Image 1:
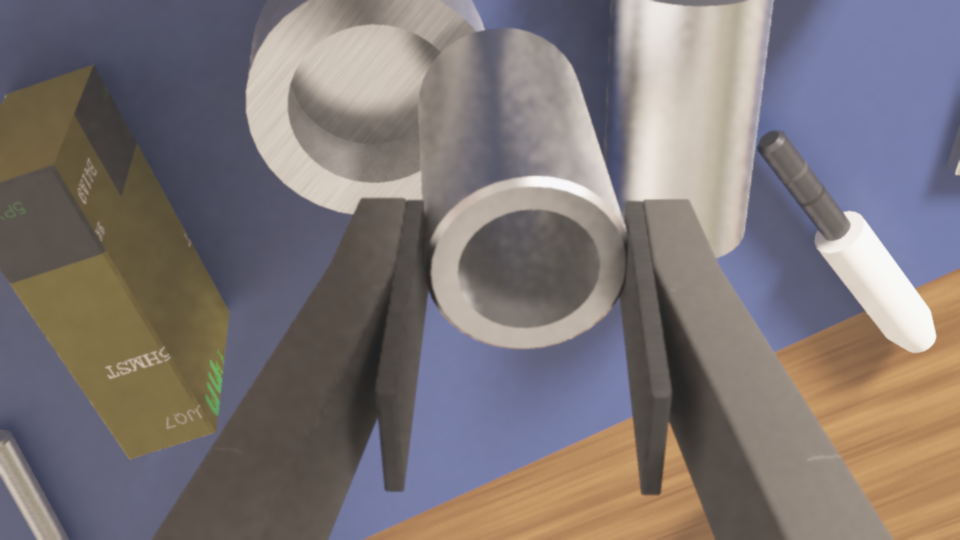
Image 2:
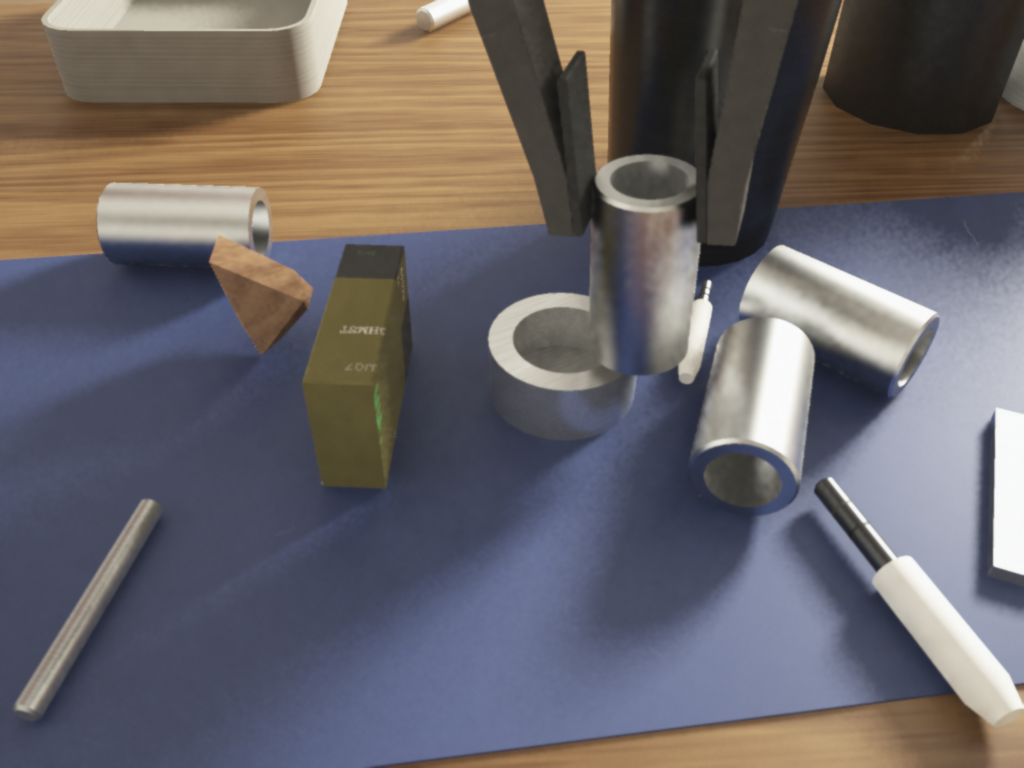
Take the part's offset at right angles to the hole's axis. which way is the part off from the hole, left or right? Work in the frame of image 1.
right
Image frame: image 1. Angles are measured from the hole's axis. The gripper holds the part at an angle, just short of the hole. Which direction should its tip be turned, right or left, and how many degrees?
Left, 3 degrees
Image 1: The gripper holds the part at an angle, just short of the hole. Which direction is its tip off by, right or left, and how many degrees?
Right, 3 degrees
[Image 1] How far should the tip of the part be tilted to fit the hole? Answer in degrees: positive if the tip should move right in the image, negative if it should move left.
-3°
